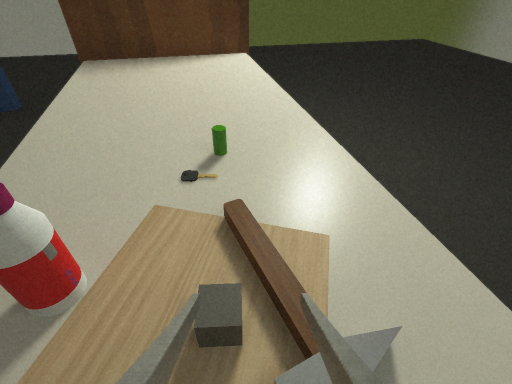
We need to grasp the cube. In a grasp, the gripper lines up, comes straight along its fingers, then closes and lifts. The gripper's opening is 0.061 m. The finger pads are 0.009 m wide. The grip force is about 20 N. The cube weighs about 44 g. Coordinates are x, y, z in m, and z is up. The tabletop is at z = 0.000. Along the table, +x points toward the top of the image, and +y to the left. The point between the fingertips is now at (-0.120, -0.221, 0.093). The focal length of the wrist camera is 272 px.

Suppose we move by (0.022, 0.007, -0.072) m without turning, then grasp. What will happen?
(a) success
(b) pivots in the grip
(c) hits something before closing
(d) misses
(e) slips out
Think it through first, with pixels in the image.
Open fingertips: (205, 319) and (278, 319)
Their height above the table: 0.022 m
Way in: a finger hits the cube at (197, 327).
Answer: c

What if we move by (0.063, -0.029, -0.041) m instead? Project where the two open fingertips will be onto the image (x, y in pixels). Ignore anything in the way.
(250, 256) and (318, 256)

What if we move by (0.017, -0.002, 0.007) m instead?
(207, 268) and (302, 268)
